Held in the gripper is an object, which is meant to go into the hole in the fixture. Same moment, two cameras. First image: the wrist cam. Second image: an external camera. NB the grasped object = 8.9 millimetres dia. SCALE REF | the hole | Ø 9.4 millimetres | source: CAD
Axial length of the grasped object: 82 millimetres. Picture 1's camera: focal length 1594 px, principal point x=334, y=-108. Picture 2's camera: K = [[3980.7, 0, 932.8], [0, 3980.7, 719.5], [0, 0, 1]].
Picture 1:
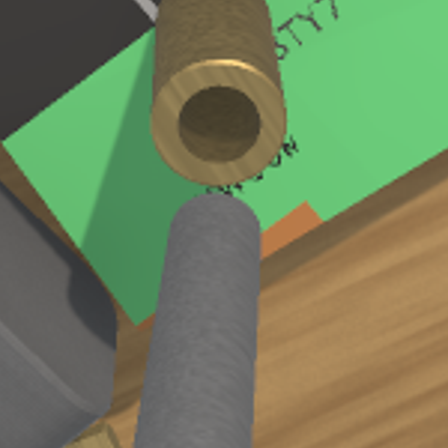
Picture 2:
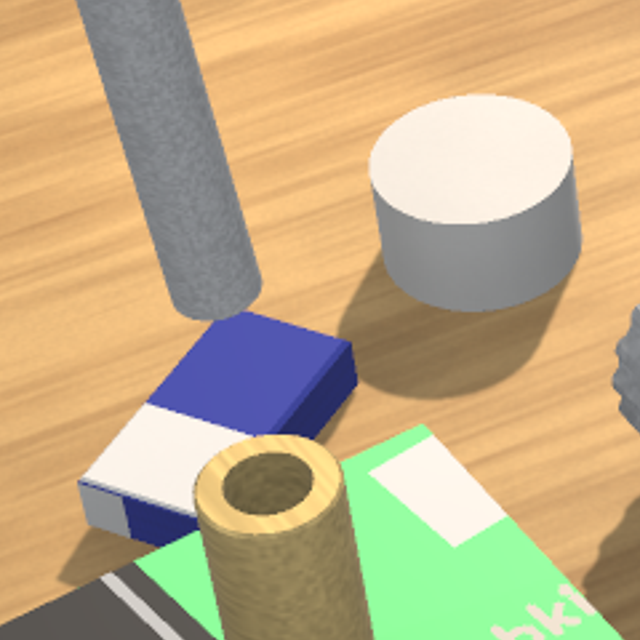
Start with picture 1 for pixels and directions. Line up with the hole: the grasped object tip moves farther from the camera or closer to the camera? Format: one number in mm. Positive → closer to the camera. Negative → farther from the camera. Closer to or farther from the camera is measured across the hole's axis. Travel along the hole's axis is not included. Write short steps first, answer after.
Picture 1: tip at x=215, y=233, hole at x=219, y=124
Picture 2: tip at x=217, y=293, hole at x=267, y=483
Let g be the gap along the axis, d the offset away from picture 1's camera, and s the offset to the right in picture 1
s ≈ -1.0 mm
In picture 1 it looks 10.3 mm out along the axis: 0.38 g + 0.92 d + 0.01 s = 10.3
In picture 2 it looks 19.0 mm out along the axis: 0.73 g - 0.67 d - 0.1 s = 19.0
Solving: g = 26.2 mm, d = 0.4 mm
Answer: 0.4
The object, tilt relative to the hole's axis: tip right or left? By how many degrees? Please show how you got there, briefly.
Tip at x=215, y=233
30 mm back along its center line: x=196, y=409
If it were straight, that would be at x=223, y=405
The difference has a component of 26.9 px left
At about 12.77 px/mm, that's 26.9 / 12.77 = 2.1 mm
Its rear end leans asin(2.1 / 30) = 4° that way, so its tip points right
Answer: 4 degrees right
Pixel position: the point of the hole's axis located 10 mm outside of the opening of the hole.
x=221, y=161
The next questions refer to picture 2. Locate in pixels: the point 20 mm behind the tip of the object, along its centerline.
x=169, y=133
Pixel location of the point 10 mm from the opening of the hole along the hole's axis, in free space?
x=253, y=411
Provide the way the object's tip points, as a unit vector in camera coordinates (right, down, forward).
[0.09, 0.66, 0.74]
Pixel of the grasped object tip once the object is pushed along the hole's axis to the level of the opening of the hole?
x=258, y=486
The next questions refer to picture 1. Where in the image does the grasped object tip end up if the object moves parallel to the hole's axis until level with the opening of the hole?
x=210, y=128
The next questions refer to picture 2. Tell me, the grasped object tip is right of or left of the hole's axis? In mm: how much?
1.0 mm left
